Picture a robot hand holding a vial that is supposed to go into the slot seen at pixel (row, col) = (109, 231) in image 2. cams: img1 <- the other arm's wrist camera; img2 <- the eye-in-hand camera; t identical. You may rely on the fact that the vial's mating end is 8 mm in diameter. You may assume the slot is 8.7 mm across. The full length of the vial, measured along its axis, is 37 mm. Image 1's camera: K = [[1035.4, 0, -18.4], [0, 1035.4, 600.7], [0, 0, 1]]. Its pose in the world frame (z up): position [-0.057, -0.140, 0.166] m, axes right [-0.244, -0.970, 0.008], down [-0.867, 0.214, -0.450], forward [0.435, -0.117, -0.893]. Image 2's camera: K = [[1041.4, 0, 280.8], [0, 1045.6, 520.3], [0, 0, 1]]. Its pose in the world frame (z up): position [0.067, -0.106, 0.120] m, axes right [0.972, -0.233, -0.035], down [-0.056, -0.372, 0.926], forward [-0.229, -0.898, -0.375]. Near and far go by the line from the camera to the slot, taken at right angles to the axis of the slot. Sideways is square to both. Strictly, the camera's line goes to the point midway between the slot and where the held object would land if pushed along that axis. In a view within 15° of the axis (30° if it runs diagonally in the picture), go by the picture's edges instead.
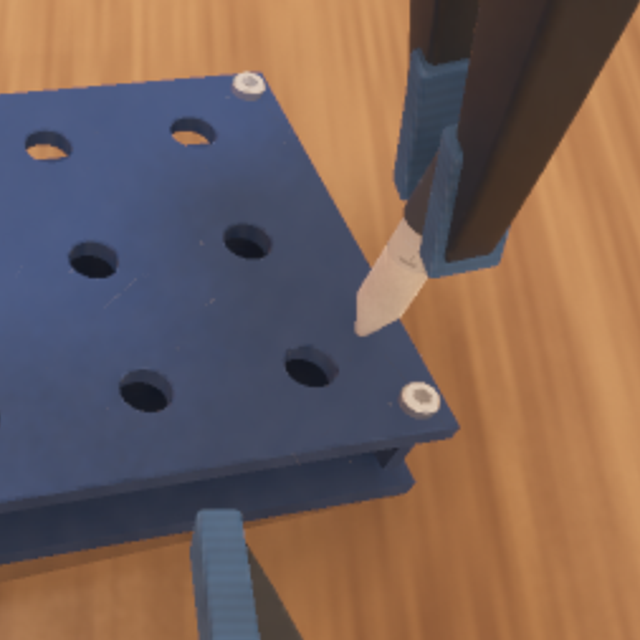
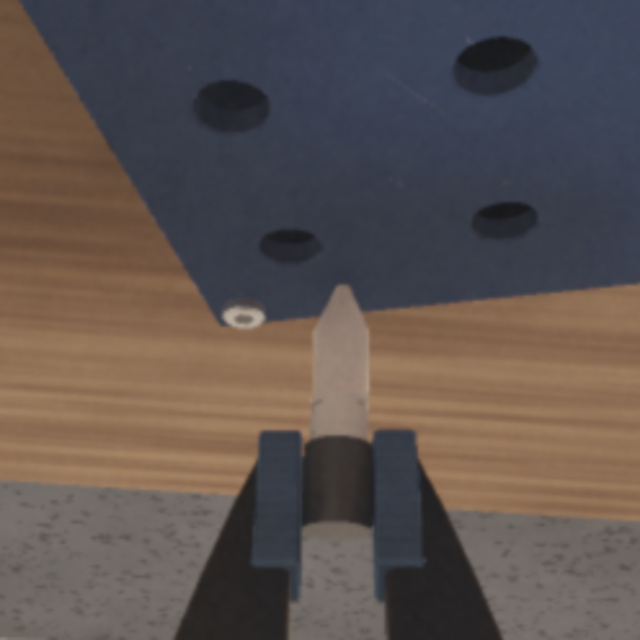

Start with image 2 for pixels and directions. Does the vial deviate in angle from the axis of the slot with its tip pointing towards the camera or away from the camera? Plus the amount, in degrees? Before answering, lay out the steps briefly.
If it were straight, the vial would be seen about 60° from end-on
It's seen about 61° from end-on
Its tail end leans 61 - 60 = 1° away from the camera, so its tip points towards the camera
=> Towards, 1°
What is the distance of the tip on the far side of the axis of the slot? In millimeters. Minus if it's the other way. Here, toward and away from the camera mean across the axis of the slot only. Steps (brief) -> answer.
Image 2: tip at (342, 288), slot at (231, 109)
Image 1: tip at (361, 331), slot at (146, 389)
Let g be the gap along the axis, d the offset away from image 2's camera, and s the offset to the right in image 2
s ≈ 14.4 mm
In image 2 it looks 23.2 mm out along the axis: 0.78 g + 0.62 d - 0.05 s = 23.2
In image 1 it looks 30.8 mm across the axis (right is positive): 0.94 d - 0.34 s = 30.8
Solving: g = 0.5 mm, d = 38.0 mm
=> 38.0
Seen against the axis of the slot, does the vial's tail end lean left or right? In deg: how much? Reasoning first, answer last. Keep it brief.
Tip at (342, 288)
30 mm back along its center line: (337, 483)
If it were straight, that would be at (343, 482)
The difference has a component of 5.3 px left
At about 7.25 px/mm, that's 5.3 / 7.25 = 0.7 mm
Its tail end leans asin(0.7 / 30) = 1° that way, so its tip points right
=> Left, 1°
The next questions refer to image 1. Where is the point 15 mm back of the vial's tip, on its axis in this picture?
(403, 266)
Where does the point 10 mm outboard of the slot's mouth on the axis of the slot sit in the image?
(162, 346)
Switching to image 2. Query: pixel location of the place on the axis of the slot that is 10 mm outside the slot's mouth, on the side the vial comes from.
(228, 187)
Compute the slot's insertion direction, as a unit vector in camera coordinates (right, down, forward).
[0.02, -0.95, 0.30]
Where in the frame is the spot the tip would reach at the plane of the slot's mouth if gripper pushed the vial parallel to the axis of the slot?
(342, 286)
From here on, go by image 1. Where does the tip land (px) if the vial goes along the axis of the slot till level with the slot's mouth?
(360, 332)
